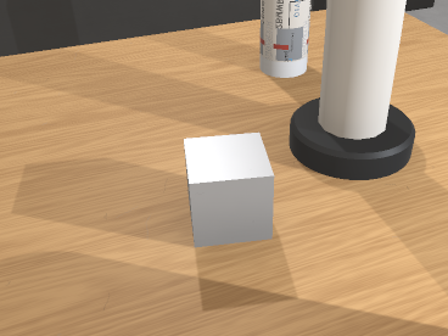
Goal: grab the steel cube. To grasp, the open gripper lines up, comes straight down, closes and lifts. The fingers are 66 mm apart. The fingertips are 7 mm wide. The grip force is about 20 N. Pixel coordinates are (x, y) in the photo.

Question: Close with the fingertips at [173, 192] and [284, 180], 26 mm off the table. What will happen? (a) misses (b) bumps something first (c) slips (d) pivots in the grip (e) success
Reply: e
